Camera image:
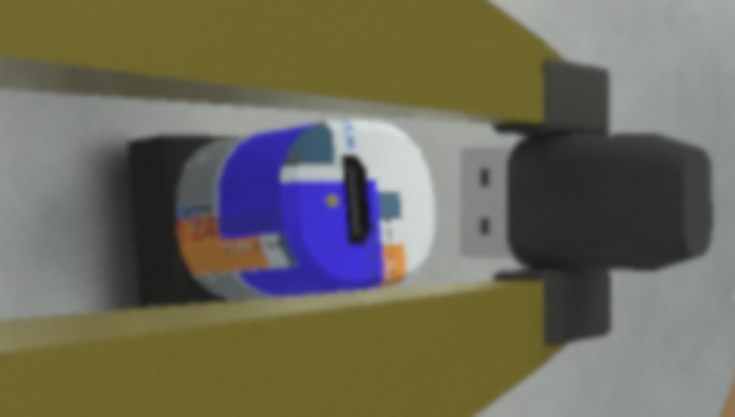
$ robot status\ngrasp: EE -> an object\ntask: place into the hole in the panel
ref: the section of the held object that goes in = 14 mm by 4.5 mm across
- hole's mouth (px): (357, 199)
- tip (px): (470, 202)
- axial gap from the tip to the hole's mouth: 44 mm
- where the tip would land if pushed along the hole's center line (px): (242, 229)
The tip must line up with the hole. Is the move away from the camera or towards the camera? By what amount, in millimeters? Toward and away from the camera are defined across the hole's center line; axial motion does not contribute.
away, 23 mm
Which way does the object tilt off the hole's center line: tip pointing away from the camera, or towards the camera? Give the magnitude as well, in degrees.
towards, 1.2°
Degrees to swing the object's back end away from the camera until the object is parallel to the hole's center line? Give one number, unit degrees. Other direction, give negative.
-1.2
